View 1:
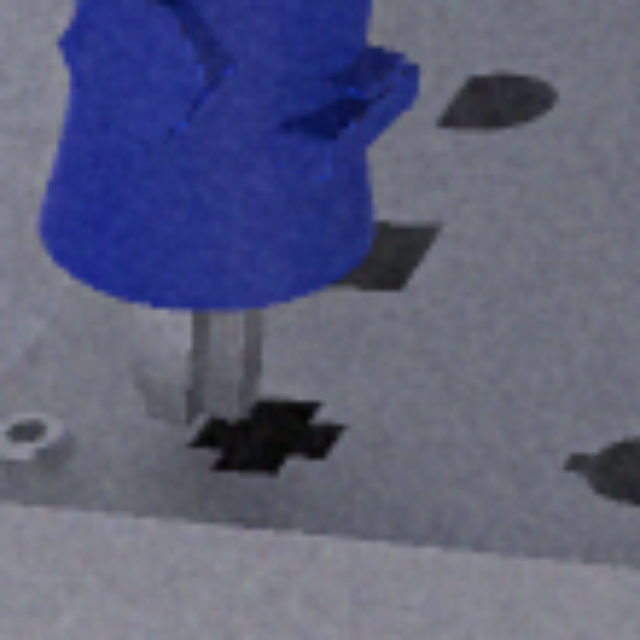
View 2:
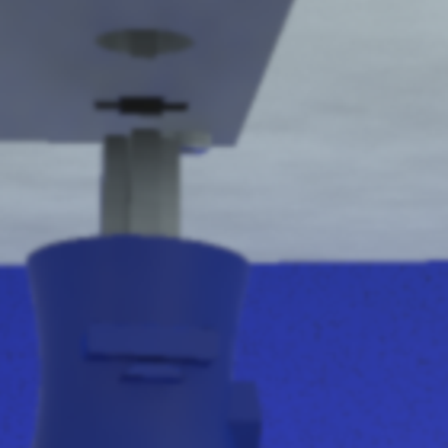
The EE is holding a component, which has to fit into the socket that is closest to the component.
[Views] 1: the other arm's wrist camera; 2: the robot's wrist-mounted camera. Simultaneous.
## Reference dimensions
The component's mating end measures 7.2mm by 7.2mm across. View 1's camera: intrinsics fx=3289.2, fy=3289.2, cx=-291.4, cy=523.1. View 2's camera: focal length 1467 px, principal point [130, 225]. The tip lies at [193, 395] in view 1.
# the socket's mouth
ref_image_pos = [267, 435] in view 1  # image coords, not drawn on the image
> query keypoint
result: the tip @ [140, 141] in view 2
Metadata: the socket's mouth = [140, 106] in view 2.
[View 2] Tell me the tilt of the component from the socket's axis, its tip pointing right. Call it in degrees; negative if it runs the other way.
0
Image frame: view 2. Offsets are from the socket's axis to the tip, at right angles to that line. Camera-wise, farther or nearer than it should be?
Farther
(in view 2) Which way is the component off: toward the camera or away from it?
Away from the camera, 4.4 mm.
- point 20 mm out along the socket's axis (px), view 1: [231, 131]
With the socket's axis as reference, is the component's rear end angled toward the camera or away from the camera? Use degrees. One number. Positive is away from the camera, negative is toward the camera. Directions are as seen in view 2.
-10
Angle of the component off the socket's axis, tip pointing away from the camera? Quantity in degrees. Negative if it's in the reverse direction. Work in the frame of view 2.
10
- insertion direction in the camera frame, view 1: [0.18, 0.84, 0.50]
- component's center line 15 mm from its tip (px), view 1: [209, 176]
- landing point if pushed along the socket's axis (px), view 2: [141, 116]
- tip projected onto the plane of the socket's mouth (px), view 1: [197, 430]
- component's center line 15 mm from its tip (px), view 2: [137, 296]
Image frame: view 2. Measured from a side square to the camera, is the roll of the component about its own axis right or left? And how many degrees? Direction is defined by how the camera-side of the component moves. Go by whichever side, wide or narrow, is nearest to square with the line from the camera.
8° right
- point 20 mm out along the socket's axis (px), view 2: [136, 327]
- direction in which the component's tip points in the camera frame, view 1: [0.02, 0.81, 0.58]
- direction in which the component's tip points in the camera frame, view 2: [0.02, -0.95, 0.31]
